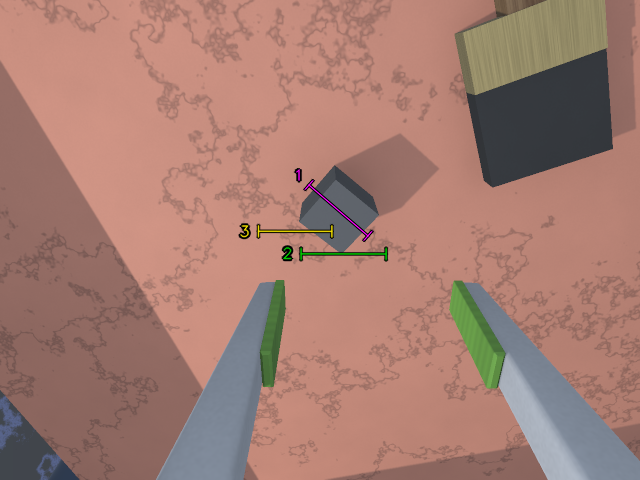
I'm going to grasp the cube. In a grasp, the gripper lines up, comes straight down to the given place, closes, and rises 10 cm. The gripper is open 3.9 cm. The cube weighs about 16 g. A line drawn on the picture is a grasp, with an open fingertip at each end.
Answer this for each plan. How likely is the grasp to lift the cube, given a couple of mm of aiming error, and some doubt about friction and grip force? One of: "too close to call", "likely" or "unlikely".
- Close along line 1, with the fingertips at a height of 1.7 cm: likely
